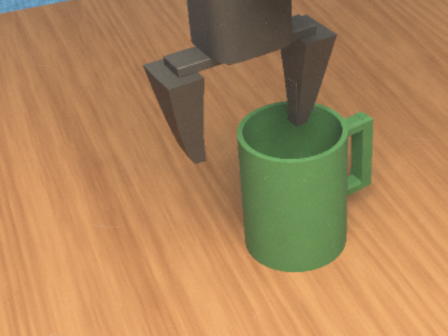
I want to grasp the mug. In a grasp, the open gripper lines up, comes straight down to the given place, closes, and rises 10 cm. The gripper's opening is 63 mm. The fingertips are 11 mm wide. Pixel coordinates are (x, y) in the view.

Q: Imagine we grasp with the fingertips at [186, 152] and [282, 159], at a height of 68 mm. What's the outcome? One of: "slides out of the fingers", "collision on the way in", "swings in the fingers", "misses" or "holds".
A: holds
